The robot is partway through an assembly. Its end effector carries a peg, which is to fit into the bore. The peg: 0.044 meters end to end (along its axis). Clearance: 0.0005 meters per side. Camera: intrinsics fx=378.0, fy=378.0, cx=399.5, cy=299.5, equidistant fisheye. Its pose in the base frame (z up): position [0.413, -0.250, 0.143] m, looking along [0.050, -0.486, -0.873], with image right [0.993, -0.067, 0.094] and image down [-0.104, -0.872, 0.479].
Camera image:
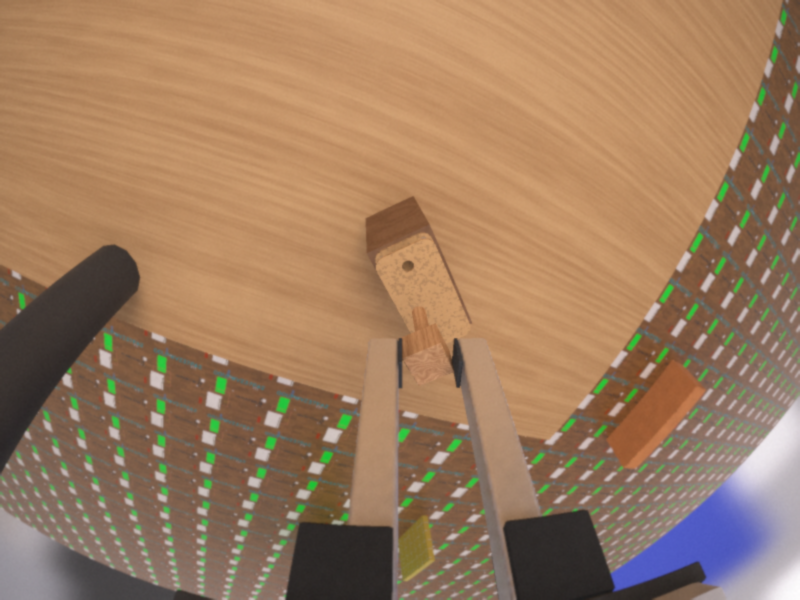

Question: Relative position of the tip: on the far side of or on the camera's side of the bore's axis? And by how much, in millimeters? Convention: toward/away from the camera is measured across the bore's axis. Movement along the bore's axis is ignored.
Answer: camera's side, 0.5 mm
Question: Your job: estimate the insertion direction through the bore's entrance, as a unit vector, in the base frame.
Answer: [0.00, 0.00, -1.00]
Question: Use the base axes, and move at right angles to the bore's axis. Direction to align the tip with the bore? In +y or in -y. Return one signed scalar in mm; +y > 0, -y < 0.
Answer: -0.3
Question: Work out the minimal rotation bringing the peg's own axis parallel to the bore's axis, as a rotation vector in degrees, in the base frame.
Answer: [0, 2, 0]
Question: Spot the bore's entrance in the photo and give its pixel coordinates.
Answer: (408, 266)
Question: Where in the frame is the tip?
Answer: (418, 312)
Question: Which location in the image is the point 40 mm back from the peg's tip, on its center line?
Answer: (428, 360)
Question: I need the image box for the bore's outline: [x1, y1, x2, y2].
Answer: [401, 260, 414, 271]
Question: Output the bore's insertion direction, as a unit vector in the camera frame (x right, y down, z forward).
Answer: [-0.09, -0.48, 0.87]
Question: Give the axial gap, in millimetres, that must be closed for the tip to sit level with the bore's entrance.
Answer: 59.4 mm
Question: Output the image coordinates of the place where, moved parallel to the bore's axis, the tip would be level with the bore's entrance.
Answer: (406, 265)
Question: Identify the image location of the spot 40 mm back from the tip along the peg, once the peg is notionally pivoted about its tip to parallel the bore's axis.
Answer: (431, 360)
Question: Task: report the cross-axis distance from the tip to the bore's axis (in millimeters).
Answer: 1.2 mm
